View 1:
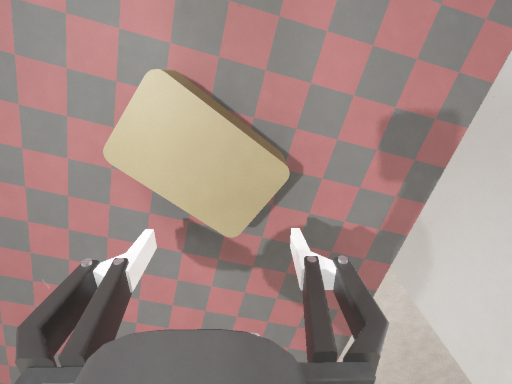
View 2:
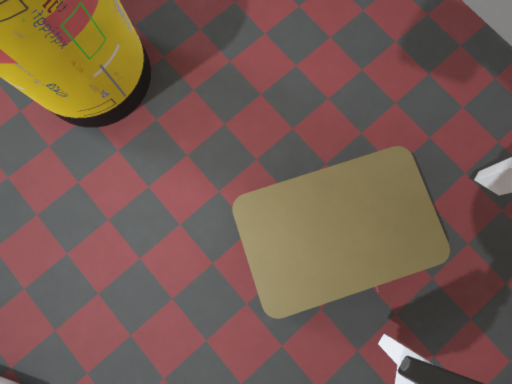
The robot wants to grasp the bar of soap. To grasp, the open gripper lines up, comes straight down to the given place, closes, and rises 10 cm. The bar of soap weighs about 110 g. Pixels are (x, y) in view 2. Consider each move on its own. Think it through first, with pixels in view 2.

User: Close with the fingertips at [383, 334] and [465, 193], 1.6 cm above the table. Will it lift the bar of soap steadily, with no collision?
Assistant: Way in: clear.
The fingers overlap it by 1.1 cm from their tips.
They meet a corner or a slope.
That's too steep for friction to hold.
Answer: No

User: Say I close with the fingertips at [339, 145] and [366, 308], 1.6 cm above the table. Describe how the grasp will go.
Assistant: Way in: clear.
The fingers overlap it by 1.0 cm from their tips.
Width at the pads: 6.1 cm
Once gripped, the pads press on it about 10° from head-on.
Weight: about 110 g
Center of mass: [333, 230], 0.9 cm horizontally from the middle of where it's gripped
The pads can hold that.
Answer: It's held firmly, and lifts cleanly.

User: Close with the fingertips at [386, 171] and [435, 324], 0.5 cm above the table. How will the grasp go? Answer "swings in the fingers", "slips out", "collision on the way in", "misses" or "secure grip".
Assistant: Way in: a finger hits the bar of soap at [413, 159].
Answer: collision on the way in
